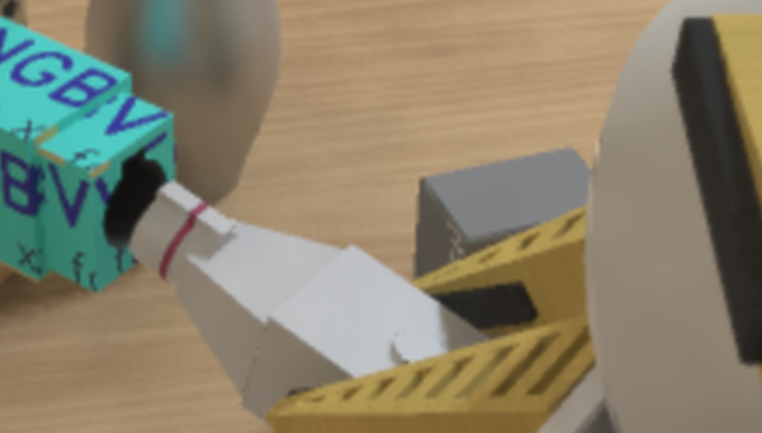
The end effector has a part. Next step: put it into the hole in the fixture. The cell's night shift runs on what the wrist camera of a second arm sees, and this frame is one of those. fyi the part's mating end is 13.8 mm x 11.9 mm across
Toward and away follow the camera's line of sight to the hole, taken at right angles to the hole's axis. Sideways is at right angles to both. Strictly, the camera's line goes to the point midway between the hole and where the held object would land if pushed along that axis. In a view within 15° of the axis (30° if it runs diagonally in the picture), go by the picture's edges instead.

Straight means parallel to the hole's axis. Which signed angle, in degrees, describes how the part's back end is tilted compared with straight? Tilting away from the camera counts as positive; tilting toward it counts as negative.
+11°

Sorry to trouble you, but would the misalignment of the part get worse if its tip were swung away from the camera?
No

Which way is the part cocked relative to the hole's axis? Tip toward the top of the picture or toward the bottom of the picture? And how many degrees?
up, 9°

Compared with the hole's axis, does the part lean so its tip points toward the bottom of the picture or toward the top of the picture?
up
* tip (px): (155, 222)
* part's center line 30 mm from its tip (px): (317, 338)
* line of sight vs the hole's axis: 57°
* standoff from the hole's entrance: 4.1 mm
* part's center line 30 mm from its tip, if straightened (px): (320, 304)
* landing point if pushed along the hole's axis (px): (133, 211)
